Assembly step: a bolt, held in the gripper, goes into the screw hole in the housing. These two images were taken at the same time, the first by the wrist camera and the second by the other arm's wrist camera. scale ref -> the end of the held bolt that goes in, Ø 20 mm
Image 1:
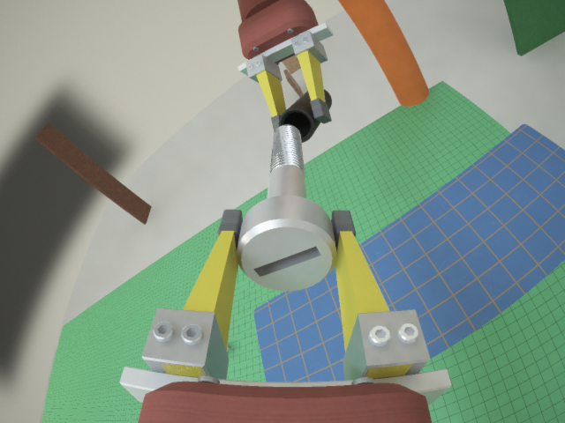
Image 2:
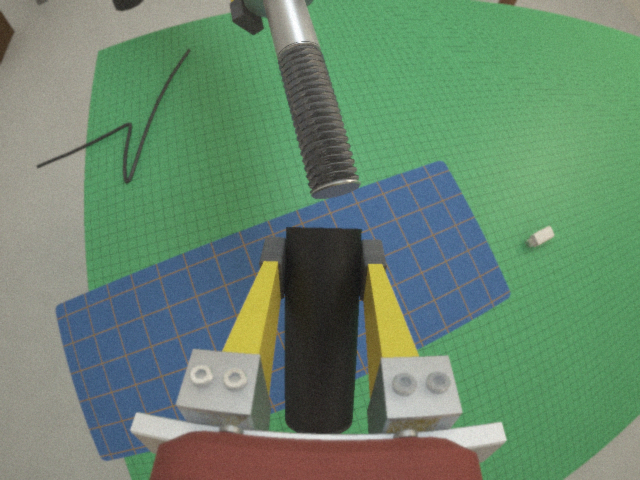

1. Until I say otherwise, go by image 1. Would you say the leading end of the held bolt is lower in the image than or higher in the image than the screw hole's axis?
Lower

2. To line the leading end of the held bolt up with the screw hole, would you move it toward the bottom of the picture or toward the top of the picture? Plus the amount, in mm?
3.9 mm up

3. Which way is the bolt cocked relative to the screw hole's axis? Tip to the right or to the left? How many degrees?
17° left

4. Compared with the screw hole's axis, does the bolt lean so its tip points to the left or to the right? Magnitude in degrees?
17° left
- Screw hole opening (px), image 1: (296, 126)
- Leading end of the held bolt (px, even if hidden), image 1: (287, 136)
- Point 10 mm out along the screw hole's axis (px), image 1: (292, 130)
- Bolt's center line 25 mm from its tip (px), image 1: (287, 151)
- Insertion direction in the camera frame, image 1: [0.31, -0.56, 0.77]
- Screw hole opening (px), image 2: (323, 227)
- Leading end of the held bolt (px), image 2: (336, 191)
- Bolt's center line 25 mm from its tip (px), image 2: (320, 131)
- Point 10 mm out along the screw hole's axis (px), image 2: (324, 200)
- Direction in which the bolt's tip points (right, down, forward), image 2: [0.24, 0.97, -0.11]
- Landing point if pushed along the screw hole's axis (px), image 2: (335, 228)
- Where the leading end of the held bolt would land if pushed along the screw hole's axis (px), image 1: (292, 130)

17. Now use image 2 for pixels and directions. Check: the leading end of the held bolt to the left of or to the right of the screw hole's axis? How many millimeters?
4.3 mm right

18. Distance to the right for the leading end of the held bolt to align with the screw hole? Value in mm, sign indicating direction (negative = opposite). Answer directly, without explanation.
-4.3
